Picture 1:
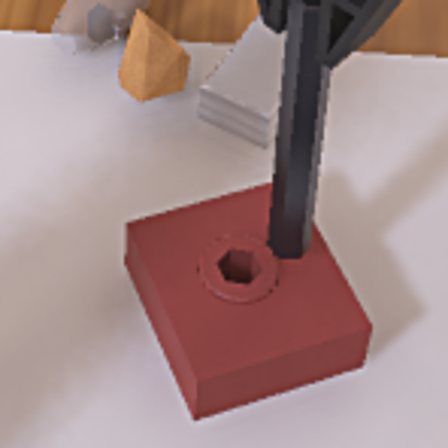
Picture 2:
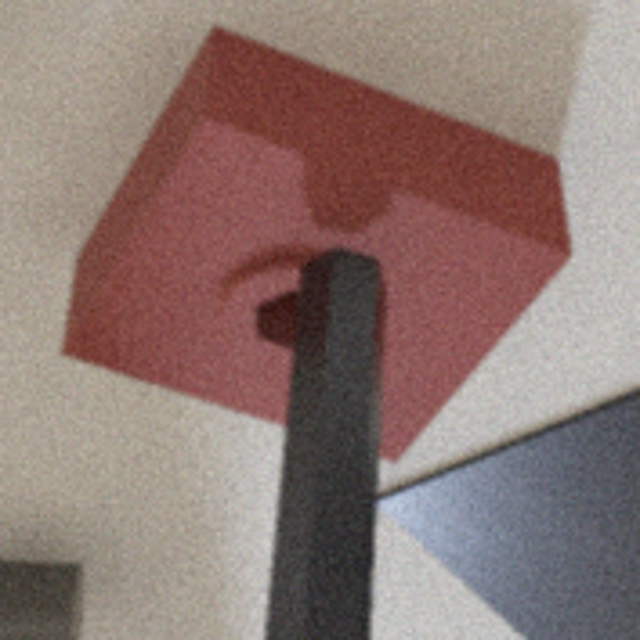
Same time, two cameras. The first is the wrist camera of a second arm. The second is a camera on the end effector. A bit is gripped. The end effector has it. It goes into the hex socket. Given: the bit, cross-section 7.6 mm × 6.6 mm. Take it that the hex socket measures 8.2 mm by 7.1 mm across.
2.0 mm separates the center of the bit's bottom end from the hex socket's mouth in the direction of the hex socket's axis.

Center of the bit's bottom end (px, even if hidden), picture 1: [288, 246]
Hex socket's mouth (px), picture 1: [239, 266]
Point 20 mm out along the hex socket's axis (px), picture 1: [248, 193]
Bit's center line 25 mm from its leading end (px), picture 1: [299, 145]
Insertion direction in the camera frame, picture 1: [-0.02, 0.71, 0.70]
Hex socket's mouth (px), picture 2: [295, 321]
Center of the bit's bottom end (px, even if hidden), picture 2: [344, 274]
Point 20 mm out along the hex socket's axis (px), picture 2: [290, 509]
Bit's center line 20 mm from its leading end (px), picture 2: [331, 461]
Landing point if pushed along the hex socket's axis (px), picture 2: [344, 257]
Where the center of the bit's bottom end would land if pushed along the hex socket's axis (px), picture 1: [287, 253]
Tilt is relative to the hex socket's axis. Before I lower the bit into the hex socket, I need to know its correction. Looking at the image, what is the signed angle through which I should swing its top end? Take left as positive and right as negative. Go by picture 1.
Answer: -1.7°
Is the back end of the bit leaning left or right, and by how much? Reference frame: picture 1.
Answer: Left, 1.7°
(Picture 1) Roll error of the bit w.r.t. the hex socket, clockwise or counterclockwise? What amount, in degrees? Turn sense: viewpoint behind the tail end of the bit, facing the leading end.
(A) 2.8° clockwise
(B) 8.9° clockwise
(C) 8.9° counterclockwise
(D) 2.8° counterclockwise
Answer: C
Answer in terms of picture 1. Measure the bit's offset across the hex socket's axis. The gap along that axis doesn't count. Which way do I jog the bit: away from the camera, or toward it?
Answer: toward
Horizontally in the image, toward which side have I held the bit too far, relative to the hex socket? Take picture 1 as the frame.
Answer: The right.
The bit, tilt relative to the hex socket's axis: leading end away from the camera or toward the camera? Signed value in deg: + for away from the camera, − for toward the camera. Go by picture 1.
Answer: -3.1
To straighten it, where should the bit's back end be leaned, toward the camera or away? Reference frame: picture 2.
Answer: It should be leaned away from the camera.
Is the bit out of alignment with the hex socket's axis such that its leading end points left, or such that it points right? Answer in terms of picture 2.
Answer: Right
